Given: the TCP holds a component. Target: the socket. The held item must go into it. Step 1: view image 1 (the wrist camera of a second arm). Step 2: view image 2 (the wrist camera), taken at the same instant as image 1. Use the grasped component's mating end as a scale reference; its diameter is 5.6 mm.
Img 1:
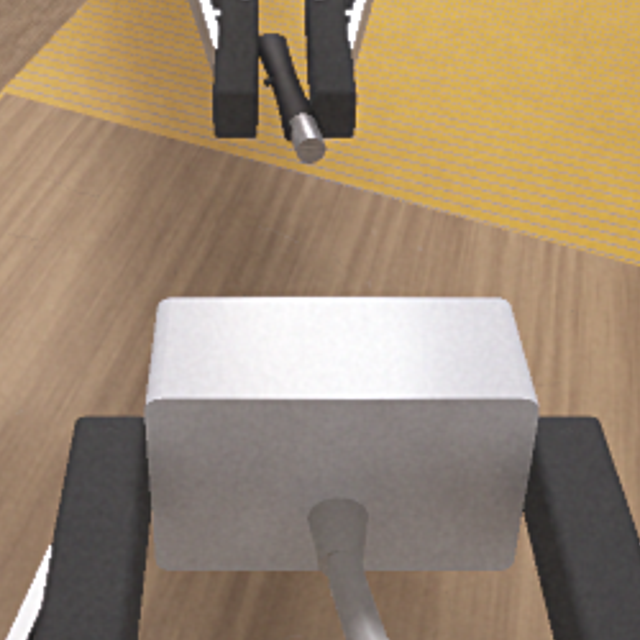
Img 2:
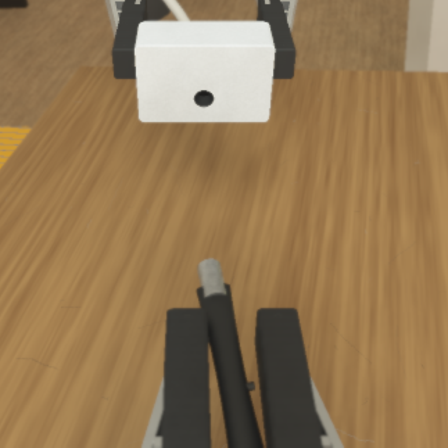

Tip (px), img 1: (311, 150)
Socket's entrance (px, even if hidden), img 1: (330, 411)
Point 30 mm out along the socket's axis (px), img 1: (320, 258)
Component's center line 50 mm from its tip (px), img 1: (269, 41)
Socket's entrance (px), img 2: (203, 98)
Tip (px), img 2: (208, 265)
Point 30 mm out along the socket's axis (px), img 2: (205, 158)
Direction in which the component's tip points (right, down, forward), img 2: [-0.16, -0.63, 0.76]
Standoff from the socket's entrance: 64.9 mm
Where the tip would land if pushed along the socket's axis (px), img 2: (204, 109)
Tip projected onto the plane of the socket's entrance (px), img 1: (328, 433)
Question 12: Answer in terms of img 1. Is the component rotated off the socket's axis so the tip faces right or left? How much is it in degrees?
Right, 9 deg
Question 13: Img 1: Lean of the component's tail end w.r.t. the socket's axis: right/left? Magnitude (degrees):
Left, 9 deg
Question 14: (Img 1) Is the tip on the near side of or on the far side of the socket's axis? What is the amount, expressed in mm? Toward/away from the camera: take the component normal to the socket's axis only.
Far side, 4.1 mm
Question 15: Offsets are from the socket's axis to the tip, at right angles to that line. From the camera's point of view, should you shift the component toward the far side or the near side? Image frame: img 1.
The near side
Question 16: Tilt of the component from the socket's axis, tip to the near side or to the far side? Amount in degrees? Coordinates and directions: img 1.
Near side, 4 deg
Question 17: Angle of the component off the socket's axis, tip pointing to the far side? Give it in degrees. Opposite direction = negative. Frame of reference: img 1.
-4
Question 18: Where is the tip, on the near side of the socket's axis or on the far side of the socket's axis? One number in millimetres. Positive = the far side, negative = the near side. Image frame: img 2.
4.1
